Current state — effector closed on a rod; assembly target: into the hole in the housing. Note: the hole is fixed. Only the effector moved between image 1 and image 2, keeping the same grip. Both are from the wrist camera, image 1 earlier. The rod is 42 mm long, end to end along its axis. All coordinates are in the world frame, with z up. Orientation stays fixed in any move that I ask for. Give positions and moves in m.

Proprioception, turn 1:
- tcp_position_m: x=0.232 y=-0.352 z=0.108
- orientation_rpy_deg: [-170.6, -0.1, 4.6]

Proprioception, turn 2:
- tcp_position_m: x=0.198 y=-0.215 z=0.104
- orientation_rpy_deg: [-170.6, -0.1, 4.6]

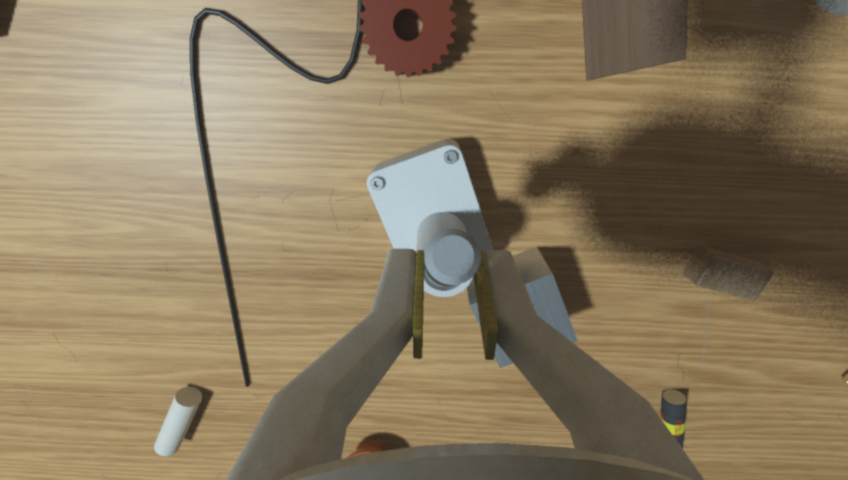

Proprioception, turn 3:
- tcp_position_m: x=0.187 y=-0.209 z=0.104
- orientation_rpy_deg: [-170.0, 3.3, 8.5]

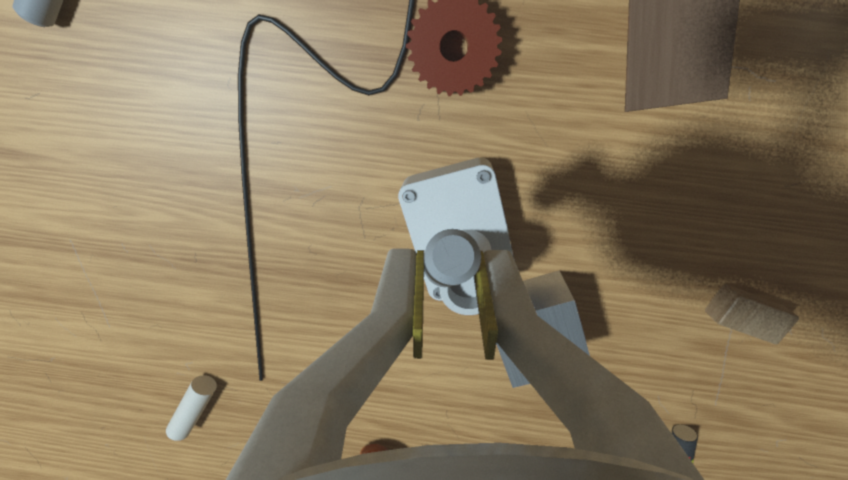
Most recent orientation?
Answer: [-170.0, 3.3, 8.5]
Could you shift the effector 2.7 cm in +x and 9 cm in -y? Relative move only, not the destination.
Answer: x=0.027 y=-0.090 z=0.000
